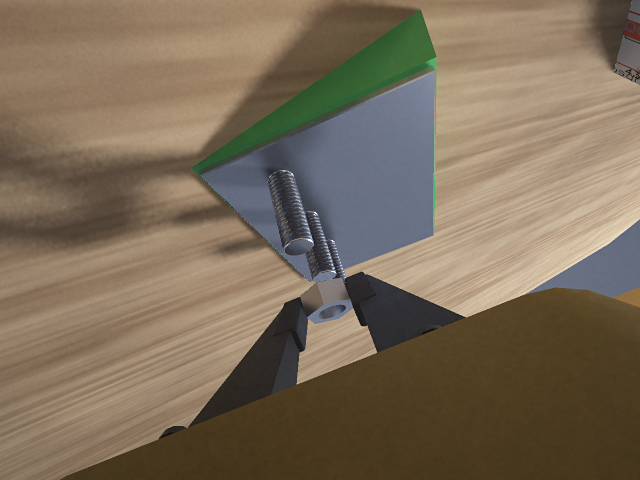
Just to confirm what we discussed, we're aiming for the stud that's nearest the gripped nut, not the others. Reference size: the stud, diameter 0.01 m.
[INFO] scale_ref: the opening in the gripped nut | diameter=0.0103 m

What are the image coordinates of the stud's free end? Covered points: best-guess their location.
(324,277)
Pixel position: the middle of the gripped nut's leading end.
(324,290)
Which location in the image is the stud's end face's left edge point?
(312,280)
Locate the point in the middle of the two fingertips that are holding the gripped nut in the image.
(326,296)
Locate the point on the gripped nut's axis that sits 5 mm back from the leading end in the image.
(328,303)
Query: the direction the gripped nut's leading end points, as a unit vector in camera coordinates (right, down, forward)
[-0.30, -0.79, 0.54]
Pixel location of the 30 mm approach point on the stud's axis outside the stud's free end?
(347,355)
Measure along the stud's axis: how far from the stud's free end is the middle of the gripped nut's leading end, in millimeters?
7.1 mm
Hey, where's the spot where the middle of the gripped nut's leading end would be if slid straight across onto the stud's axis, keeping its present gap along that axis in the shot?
(329,294)
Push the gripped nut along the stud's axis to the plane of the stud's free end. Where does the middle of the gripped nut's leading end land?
(319,273)
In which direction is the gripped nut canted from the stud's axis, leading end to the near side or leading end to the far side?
Far side
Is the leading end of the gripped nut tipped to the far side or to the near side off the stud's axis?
Far side
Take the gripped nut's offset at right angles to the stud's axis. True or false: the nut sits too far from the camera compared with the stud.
False
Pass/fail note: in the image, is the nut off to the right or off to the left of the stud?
Off to the left
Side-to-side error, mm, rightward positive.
-1.5 mm
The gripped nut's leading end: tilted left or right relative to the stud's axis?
Left
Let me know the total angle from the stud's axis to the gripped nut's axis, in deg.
4.4°
